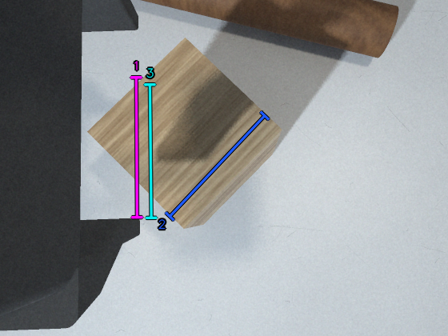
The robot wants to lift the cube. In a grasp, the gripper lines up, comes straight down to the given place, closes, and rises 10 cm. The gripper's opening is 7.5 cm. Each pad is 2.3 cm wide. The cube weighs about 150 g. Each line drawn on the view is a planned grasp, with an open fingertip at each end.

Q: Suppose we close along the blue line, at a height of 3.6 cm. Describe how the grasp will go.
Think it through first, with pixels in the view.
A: Open fingertips: (169, 216) and (264, 115)
Way in: clear.
The fingers overlap it by 2.8 cm from their tips.
Width at the pads: 6.3 cm
Once gripped, the pads press on it head-on.
Weight: about 150 g
Center of mass: (195, 145), 1.8 cm horizontally from the middle of where it's gripped
The pads can hold that.
Answer: It's held firmly, and lifts cleanly.
